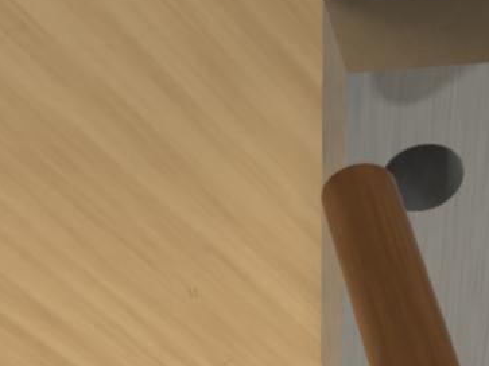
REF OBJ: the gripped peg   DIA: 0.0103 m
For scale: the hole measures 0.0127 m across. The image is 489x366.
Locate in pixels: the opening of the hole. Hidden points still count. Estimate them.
(422, 178)
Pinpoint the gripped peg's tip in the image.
(359, 193)
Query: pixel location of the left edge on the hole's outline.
(381, 191)
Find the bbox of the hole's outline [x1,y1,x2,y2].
[380, 143, 464, 211]
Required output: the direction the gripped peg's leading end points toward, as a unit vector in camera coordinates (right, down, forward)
[-0.26, -0.71, 0.65]
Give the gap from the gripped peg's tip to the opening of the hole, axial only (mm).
15 mm
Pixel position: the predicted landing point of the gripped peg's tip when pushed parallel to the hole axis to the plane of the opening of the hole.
(338, 125)
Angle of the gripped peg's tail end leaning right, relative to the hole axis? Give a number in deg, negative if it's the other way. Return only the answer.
1
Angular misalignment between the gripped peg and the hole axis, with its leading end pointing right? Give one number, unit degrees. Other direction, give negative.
-1
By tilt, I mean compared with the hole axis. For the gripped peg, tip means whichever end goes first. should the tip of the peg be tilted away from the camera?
yes
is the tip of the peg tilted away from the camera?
no
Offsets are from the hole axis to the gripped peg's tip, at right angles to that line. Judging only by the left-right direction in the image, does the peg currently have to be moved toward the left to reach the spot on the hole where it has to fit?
No
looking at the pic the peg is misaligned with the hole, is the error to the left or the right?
to the left
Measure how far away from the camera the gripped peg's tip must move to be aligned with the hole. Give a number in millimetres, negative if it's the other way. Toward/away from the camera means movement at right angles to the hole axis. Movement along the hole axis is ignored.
14
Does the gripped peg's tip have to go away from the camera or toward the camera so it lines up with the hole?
away
